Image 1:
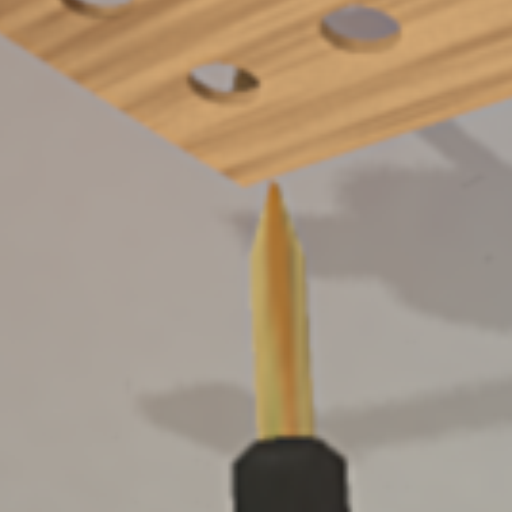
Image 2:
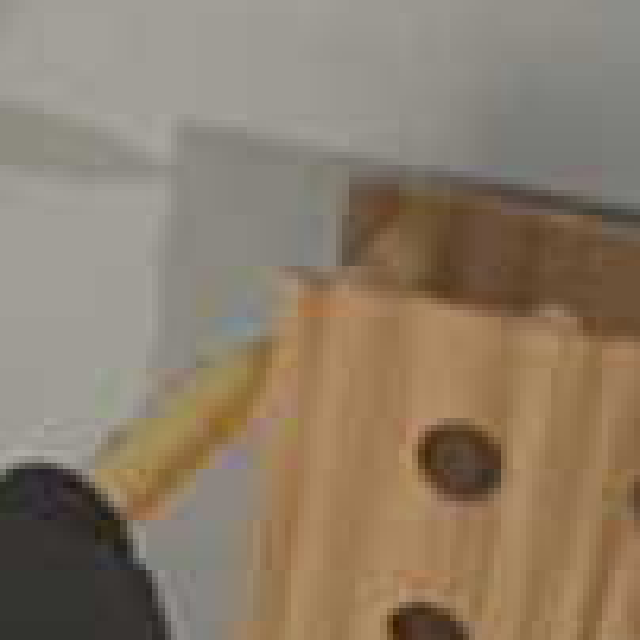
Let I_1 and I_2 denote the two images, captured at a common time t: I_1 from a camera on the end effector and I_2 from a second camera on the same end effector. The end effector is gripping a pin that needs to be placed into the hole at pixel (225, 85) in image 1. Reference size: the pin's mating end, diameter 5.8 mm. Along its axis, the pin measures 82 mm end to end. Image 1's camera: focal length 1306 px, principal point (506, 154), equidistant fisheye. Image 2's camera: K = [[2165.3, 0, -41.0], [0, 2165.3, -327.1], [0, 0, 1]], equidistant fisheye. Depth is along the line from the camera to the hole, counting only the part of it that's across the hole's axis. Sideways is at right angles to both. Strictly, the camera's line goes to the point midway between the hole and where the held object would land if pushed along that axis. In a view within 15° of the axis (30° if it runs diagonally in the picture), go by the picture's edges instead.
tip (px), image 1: (273, 182)
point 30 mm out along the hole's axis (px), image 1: (176, 379)
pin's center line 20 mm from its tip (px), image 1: (282, 364)
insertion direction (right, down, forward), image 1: [0.04, -0.86, 0.51]
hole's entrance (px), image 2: (457, 463)
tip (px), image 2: (274, 341)
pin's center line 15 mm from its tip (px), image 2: (176, 432)
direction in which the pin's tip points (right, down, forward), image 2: [0.57, -0.19, 0.80]
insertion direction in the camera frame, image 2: [0.42, -0.15, 0.89]
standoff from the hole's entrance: 1 mm
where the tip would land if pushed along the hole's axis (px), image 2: (278, 335)
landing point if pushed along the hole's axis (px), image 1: (275, 173)
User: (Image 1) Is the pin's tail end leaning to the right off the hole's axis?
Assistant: yes
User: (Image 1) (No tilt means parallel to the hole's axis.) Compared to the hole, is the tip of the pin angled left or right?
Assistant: Left.
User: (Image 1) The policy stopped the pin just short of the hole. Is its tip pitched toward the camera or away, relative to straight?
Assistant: Its tip is pitched toward the camera.
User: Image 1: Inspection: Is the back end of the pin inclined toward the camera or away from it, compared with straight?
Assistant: The back end is inclined 4° away from the camera.
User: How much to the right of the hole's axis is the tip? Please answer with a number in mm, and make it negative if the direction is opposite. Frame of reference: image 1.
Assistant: 6
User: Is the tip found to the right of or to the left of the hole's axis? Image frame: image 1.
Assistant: right
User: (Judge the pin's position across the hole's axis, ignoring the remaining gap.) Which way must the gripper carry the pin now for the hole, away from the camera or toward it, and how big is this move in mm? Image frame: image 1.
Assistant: Toward the camera, 16 mm.
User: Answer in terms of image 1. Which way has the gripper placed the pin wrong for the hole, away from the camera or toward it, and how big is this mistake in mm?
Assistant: Away from the camera, 16 mm.
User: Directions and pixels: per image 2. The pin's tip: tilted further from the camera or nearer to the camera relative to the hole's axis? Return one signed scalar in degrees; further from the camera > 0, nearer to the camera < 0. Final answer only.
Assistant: -7
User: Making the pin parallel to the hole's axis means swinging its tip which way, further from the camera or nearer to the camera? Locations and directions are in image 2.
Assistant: further
